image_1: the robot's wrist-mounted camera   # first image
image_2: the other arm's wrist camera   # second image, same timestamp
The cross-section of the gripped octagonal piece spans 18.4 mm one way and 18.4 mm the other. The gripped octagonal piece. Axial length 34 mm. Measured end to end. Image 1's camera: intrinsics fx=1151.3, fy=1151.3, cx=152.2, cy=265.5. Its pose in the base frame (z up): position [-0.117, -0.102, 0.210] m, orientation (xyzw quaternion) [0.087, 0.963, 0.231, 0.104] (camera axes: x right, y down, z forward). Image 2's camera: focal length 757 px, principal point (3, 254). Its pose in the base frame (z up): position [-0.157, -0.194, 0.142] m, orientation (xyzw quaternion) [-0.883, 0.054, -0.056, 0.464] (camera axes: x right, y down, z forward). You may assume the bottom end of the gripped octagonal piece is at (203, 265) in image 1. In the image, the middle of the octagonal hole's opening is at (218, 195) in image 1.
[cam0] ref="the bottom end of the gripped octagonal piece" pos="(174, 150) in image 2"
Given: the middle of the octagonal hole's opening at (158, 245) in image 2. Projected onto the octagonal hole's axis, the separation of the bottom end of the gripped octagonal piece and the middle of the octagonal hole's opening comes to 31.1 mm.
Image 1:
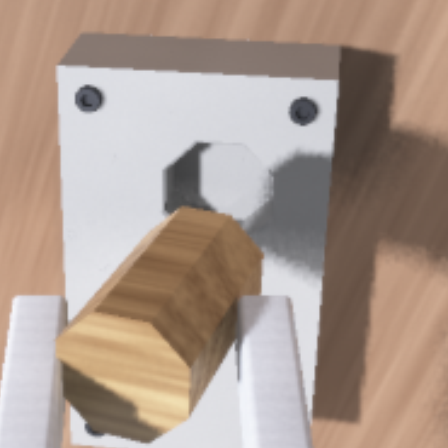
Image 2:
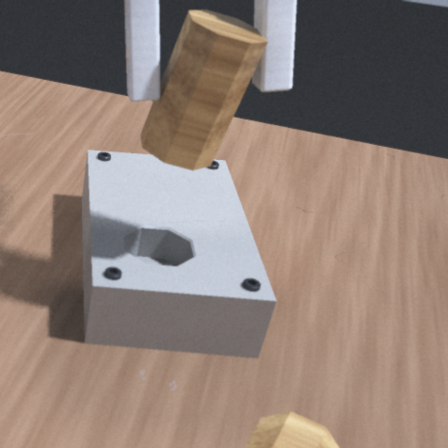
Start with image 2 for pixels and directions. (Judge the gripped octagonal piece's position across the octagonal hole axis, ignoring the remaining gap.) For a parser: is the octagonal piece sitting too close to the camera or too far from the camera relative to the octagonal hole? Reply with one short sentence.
It is too close to the camera.
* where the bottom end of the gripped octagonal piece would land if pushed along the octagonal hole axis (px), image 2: (155, 249)
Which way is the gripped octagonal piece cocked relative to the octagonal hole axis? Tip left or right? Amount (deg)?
11° left
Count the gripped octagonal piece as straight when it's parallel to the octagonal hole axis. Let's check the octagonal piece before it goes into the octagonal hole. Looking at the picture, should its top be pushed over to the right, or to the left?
Left
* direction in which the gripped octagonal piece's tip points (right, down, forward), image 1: [0.35, -0.43, 0.83]
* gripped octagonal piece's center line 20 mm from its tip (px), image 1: (158, 328)
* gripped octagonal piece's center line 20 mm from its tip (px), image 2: (205, 79)
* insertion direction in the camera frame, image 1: [0.16, -0.46, 0.87]
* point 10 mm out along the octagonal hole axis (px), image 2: (164, 215)
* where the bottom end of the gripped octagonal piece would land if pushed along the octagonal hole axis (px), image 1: (225, 183)
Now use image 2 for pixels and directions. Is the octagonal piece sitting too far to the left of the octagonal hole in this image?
Yes
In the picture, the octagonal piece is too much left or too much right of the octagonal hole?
Too much left
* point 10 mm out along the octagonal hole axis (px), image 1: (211, 219)
